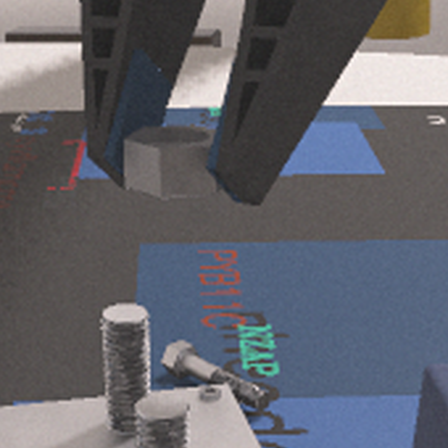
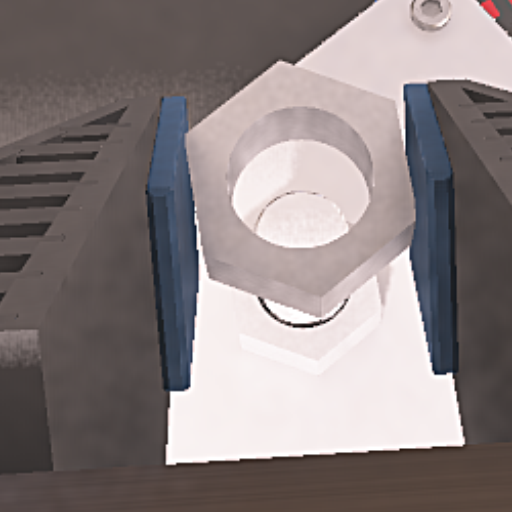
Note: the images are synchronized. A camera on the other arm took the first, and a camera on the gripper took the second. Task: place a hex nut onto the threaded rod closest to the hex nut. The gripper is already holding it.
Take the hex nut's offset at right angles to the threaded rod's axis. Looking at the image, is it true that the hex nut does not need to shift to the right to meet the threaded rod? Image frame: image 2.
Yes
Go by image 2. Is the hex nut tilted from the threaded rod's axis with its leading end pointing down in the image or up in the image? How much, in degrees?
1.8° up
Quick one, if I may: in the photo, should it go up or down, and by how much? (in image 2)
Up, 8 mm
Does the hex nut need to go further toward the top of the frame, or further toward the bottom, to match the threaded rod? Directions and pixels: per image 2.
Further toward the top
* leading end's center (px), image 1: (178, 184)
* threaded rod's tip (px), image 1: (162, 405)
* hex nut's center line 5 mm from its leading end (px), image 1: (178, 156)
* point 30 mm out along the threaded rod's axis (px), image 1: (158, 245)
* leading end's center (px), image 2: (301, 205)
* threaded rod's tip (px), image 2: (301, 235)
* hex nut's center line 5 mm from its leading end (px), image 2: (300, 189)
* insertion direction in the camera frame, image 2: [-0.02, 0.32, 0.95]
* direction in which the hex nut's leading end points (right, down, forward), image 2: [-0.03, 0.29, 0.96]
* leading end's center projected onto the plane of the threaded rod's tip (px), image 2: (306, 316)
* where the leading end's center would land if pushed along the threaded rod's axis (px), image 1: (181, 385)
